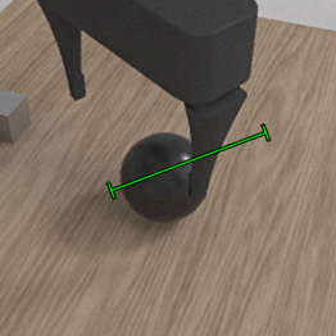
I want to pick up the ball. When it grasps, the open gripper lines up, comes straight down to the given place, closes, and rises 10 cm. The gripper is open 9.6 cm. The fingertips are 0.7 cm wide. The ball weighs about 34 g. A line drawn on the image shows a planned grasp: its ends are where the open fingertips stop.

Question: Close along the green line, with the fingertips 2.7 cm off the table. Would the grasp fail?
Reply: No
